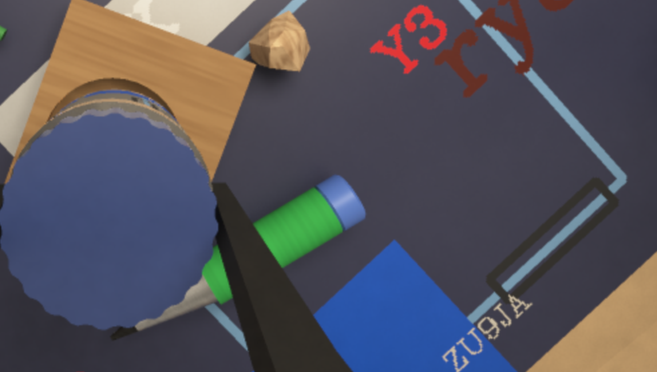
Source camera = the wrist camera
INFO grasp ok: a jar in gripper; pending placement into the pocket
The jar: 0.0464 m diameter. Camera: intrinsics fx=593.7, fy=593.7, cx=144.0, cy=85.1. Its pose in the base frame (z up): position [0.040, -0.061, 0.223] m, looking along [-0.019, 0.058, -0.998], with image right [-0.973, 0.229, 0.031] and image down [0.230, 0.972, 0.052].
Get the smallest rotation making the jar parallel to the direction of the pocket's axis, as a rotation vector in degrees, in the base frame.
[0, 0, 0]
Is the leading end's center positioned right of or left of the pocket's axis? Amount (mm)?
Right, 1.3 mm
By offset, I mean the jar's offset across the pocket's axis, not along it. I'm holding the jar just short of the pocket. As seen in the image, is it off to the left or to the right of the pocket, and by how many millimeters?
To the right, 1.3 mm
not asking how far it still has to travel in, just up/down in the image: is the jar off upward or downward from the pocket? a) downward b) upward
a
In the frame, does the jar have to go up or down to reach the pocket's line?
It has to go up in the frame.
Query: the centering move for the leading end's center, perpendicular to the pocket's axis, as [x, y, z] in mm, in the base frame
[1.1, -1.0, 0.0]
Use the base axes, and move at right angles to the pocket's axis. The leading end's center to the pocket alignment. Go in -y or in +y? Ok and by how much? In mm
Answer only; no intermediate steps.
-y, 1.0 mm
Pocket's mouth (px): (112, 148)
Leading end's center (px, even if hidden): (114, 164)
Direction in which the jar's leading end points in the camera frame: [-0.03, -0.05, 1.00]
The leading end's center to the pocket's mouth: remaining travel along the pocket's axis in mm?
Can't tell exactly when looking along the axis: about 7 to 29 mm. A look from the side would help.
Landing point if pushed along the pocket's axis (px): (115, 150)
